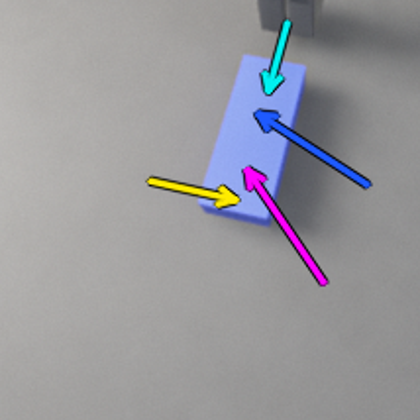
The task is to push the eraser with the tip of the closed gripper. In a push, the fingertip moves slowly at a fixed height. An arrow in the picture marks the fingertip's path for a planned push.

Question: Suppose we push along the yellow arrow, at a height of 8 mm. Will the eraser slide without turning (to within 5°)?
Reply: No.
